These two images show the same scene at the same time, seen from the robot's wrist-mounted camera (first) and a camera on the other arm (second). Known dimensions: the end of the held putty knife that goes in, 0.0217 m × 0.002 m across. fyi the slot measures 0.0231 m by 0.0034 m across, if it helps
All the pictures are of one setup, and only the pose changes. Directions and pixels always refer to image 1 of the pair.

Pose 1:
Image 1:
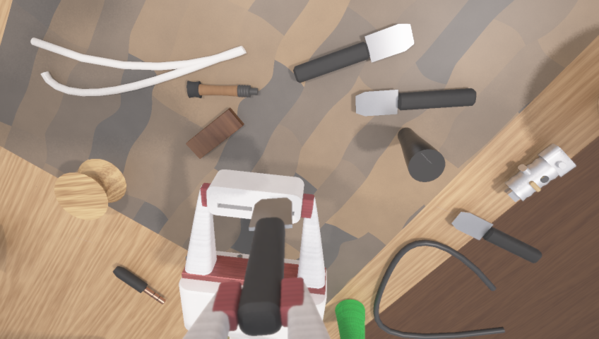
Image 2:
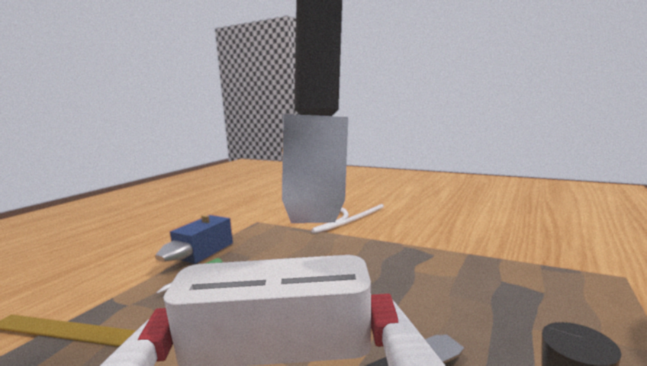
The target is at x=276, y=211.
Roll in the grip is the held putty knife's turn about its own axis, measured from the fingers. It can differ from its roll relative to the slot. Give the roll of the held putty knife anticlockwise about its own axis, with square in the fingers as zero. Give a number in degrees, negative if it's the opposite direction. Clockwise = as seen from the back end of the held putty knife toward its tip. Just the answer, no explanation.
0

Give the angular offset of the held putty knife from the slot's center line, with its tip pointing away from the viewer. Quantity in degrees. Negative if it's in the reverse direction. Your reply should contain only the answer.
11
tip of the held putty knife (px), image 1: x=274, y=198
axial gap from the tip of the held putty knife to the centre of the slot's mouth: 11.4 mm

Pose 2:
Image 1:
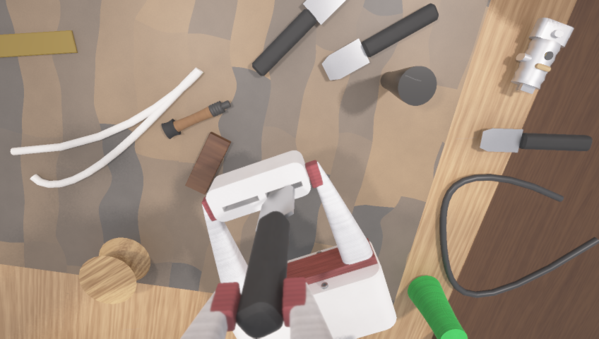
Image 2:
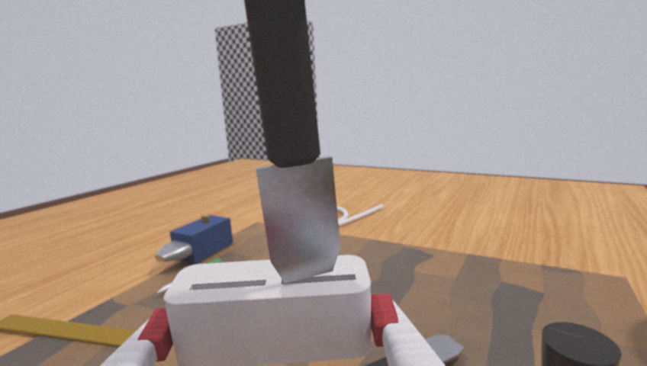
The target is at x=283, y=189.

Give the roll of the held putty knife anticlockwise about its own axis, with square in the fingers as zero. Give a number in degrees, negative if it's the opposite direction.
29

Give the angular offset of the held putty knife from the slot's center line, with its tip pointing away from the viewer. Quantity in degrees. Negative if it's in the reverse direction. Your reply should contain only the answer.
0
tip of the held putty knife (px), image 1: x=279, y=191
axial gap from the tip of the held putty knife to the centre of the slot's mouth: 1.0 mm
